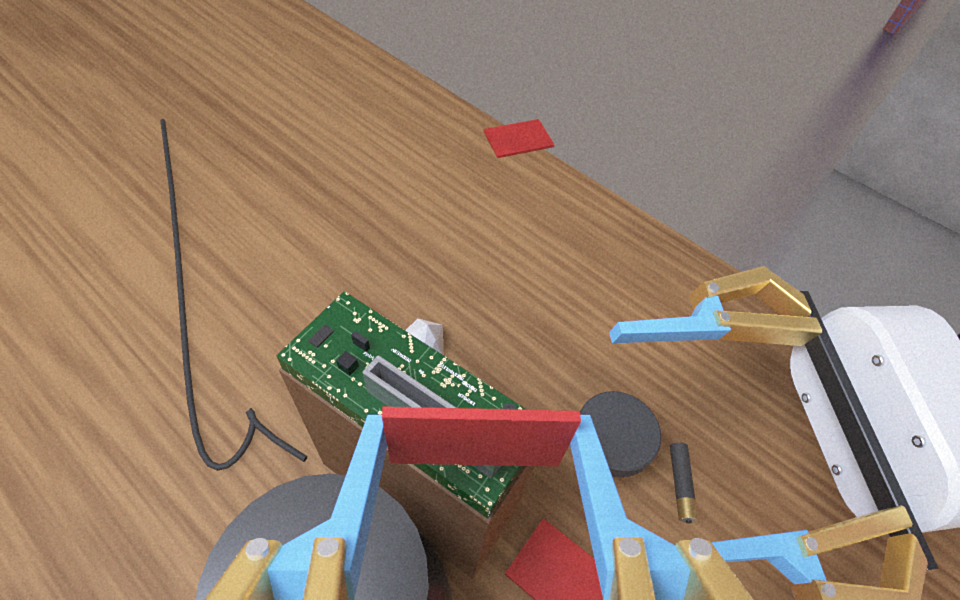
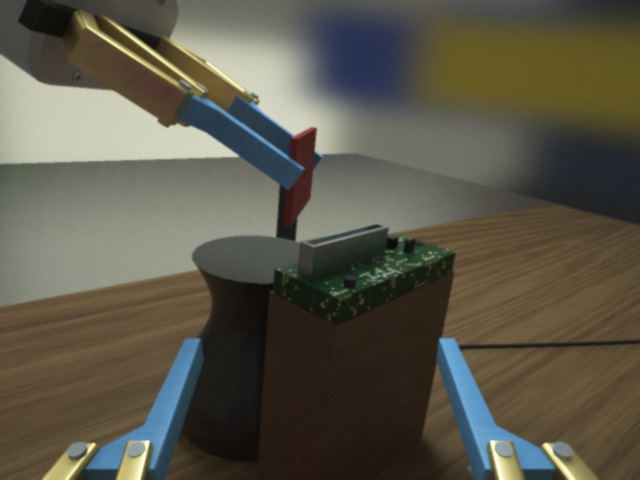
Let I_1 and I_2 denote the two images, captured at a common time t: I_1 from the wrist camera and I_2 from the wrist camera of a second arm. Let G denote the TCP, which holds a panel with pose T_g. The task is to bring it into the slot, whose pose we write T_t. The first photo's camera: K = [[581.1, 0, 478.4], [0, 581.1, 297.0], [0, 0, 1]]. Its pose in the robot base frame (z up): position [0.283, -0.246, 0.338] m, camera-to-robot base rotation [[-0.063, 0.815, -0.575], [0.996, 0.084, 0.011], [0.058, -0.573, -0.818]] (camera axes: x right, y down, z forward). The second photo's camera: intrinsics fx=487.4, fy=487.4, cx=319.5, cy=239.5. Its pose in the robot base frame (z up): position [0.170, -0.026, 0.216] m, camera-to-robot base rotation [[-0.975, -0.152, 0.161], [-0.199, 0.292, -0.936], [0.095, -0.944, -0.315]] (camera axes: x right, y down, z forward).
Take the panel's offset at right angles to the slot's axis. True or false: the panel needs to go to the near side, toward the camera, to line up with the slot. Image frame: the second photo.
False

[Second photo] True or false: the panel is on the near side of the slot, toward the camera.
True

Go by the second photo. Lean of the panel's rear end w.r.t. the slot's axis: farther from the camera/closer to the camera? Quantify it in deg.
0 degrees

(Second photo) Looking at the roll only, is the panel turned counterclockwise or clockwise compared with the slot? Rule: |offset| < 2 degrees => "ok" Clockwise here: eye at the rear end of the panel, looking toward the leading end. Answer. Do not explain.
Counterclockwise

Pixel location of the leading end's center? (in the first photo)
(475, 460)

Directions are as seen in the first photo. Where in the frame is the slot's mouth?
(433, 407)

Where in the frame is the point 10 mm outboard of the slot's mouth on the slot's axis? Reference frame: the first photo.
(433, 394)

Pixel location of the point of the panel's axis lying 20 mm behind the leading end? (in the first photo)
(478, 436)

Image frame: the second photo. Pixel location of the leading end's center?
(298, 211)

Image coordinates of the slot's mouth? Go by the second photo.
(347, 233)

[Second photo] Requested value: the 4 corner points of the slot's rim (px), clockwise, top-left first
(305, 241), (376, 224), (384, 226), (313, 245)

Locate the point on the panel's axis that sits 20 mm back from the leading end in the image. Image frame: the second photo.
(302, 168)

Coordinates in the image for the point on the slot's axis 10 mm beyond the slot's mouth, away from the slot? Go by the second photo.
(350, 214)

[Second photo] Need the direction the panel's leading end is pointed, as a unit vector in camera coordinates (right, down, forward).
[-0.09, 0.94, 0.31]

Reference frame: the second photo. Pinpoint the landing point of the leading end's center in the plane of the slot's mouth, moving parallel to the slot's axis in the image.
(296, 235)

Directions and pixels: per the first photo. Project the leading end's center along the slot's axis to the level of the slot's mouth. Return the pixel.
(473, 472)
